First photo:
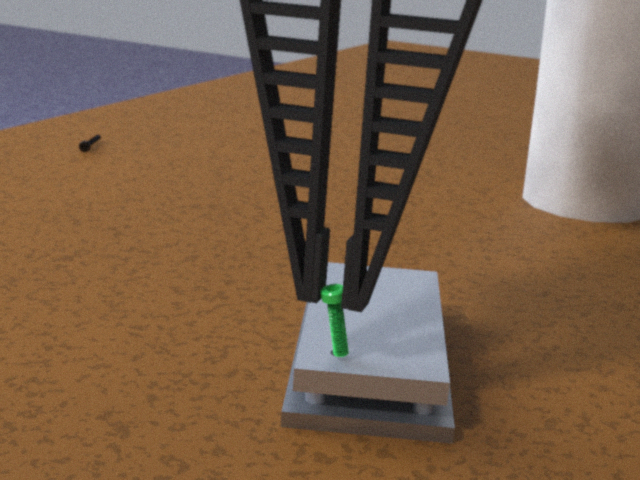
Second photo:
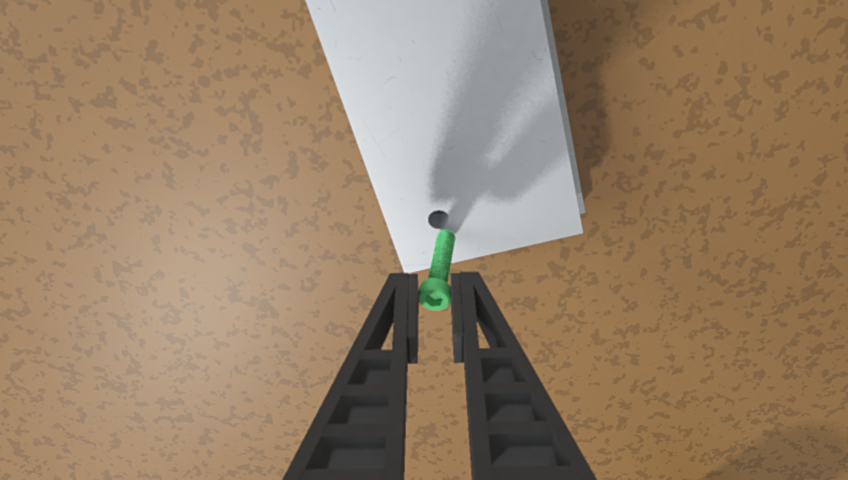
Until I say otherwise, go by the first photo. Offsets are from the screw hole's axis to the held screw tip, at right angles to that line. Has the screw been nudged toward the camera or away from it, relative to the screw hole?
Toward it
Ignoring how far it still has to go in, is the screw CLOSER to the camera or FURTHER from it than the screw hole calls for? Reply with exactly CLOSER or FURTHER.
CLOSER
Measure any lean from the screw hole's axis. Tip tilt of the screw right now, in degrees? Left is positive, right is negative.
-10°
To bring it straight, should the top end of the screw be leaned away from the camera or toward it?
Lean it 5 degrees away from the camera.
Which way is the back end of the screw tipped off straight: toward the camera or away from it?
The back end is tipped toward the camera.
